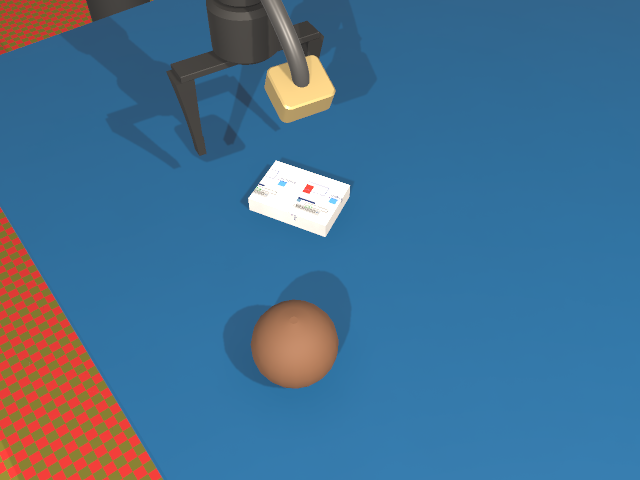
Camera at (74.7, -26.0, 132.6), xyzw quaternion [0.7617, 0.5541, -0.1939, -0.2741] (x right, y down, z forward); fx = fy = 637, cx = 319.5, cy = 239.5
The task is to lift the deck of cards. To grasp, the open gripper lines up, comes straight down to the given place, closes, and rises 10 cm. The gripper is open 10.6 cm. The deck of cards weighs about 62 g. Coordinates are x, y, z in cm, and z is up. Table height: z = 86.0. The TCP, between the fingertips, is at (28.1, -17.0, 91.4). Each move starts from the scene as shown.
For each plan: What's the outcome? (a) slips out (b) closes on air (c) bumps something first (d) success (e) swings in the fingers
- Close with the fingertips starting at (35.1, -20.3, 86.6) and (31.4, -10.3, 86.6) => d
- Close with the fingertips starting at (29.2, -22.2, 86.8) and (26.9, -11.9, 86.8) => b
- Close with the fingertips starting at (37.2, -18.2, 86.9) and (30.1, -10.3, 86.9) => d
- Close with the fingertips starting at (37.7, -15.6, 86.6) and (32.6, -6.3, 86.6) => a
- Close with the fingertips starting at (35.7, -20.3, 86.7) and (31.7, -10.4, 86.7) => d
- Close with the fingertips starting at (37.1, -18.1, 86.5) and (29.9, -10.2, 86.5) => d
